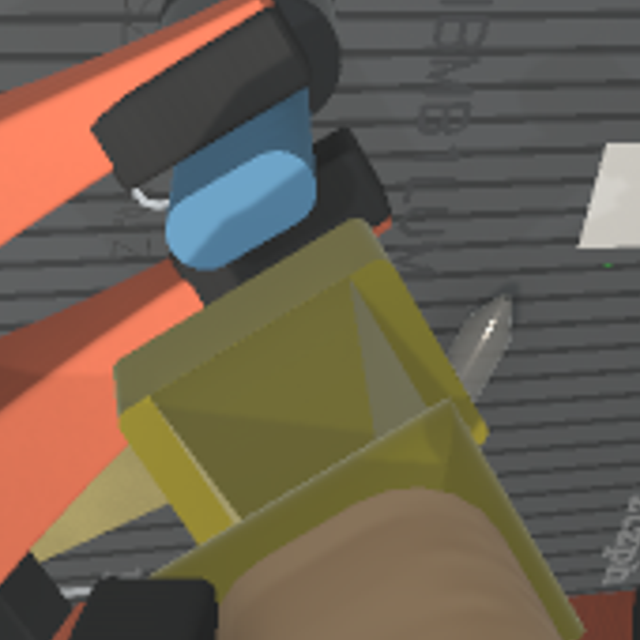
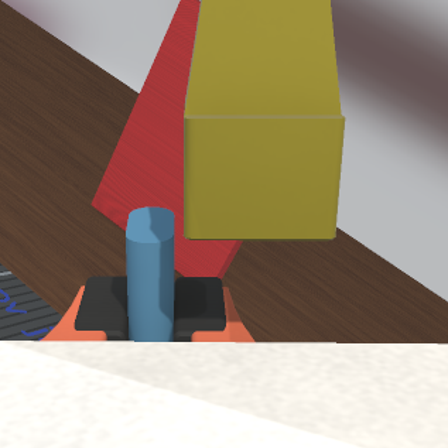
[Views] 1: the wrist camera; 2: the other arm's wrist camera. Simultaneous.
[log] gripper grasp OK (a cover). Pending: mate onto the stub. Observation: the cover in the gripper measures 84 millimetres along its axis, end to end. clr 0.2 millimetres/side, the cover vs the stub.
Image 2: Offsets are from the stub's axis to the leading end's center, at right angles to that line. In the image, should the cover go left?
Yes
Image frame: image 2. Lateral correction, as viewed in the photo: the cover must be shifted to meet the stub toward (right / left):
Left
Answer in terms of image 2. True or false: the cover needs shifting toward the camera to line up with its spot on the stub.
False
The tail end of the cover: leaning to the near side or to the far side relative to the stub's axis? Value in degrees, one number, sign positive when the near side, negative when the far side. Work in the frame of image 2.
-7
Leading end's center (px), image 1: (287, 375)
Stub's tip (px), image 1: (240, 211)
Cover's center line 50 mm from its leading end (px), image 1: (373, 615)
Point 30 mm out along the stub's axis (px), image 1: (237, 336)
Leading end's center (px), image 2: (251, 215)
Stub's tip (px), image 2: (150, 224)
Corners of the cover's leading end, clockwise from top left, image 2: (184, 194), (306, 194), (337, 241), (183, 241)
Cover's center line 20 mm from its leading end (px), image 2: (258, 52)
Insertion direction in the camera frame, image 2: [0.01, 0.87, 0.49]
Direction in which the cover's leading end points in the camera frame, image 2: [0.01, 0.92, 0.38]
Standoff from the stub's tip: 2.7 mm
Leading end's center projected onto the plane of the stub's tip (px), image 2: (250, 234)
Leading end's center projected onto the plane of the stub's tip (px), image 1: (287, 364)
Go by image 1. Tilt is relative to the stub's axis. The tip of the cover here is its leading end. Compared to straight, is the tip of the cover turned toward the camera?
No
